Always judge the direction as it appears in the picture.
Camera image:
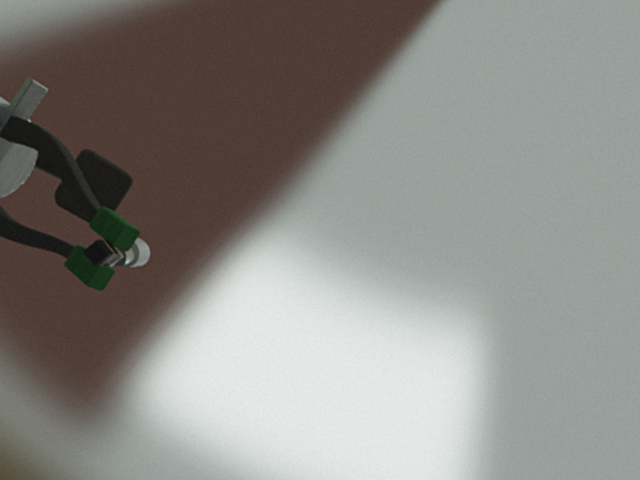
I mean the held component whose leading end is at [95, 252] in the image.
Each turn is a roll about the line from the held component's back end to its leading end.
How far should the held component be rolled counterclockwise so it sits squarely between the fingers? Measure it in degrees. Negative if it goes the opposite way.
18
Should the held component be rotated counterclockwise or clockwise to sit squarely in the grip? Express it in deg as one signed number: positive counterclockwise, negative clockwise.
18
